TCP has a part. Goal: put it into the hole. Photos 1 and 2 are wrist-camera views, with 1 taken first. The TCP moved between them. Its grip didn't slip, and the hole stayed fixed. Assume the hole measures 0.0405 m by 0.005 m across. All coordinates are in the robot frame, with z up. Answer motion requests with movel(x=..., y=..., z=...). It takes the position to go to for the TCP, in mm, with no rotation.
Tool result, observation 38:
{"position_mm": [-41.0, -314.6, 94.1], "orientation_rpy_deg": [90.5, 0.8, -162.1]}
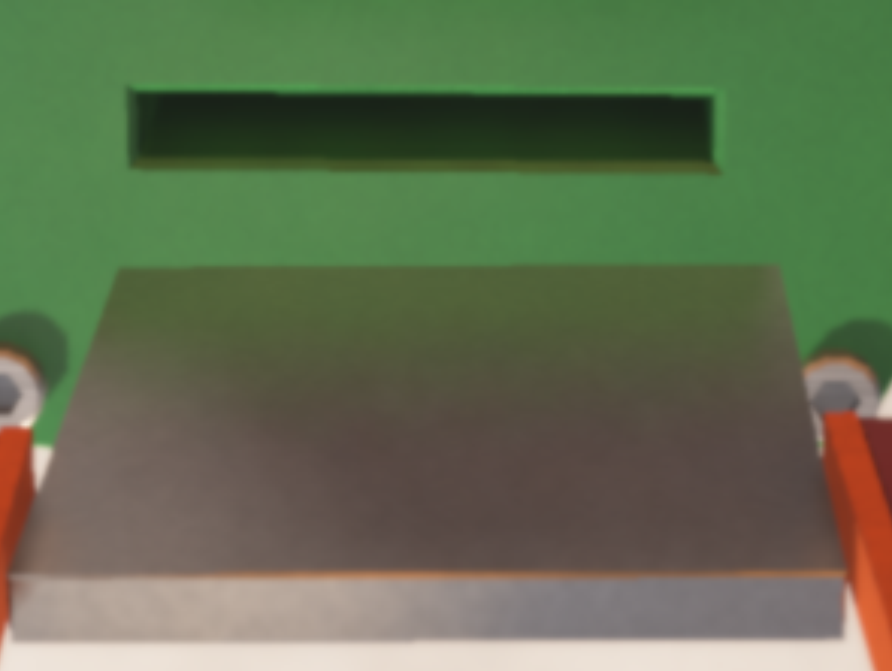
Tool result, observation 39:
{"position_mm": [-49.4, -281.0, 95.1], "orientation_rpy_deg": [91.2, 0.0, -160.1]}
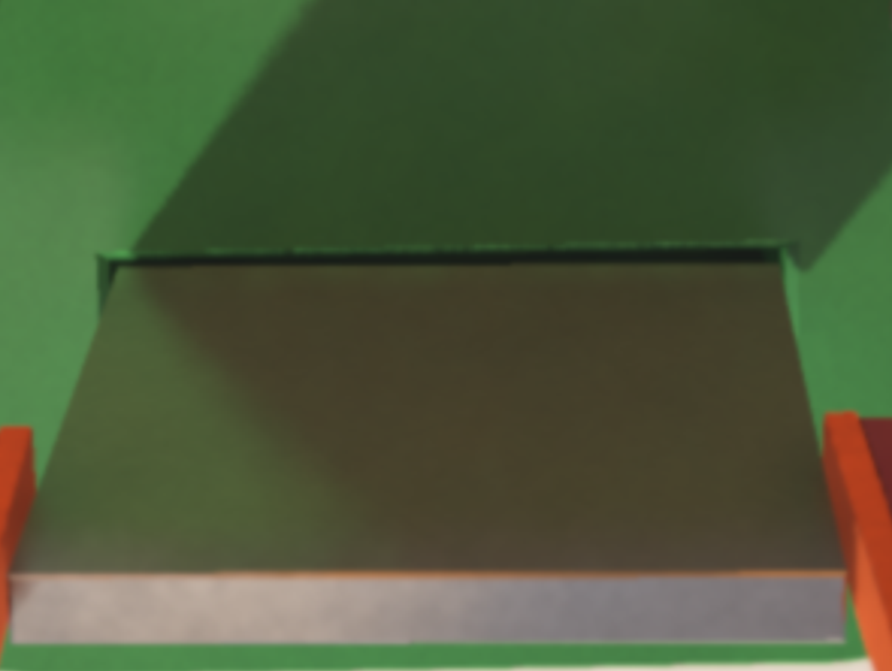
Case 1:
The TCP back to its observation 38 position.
movel(x=-41.0, y=-314.6, z=94.1)
